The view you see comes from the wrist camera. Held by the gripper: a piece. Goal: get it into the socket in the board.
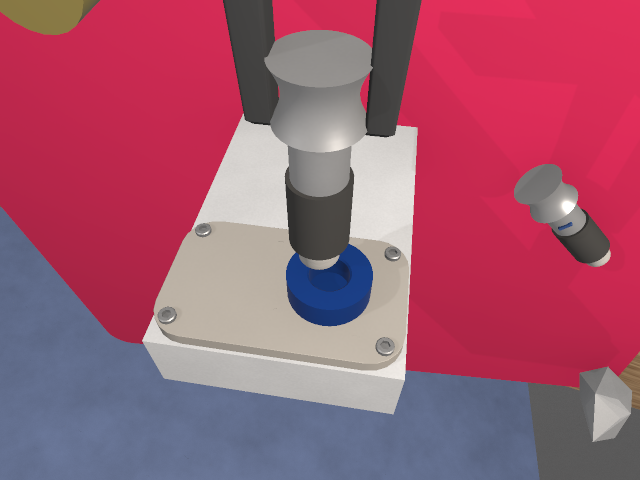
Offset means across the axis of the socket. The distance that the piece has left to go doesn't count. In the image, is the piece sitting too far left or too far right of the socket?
Left
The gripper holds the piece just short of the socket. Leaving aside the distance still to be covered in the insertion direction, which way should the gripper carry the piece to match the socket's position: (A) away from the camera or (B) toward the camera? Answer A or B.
B
